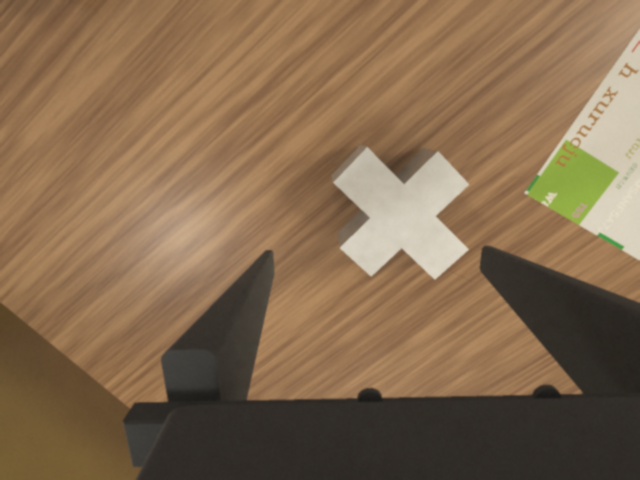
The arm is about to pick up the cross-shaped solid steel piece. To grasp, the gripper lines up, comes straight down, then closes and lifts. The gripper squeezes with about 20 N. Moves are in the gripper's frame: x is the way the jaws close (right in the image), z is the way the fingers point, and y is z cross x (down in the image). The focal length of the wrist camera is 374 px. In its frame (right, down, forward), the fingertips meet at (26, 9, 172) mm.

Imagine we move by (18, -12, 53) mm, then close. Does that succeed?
Yes.

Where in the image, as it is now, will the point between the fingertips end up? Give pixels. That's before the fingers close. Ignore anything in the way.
(394, 209)

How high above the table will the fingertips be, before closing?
8 mm

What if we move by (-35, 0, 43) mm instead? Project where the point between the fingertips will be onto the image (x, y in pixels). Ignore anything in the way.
(303, 235)

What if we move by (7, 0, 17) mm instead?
(385, 247)
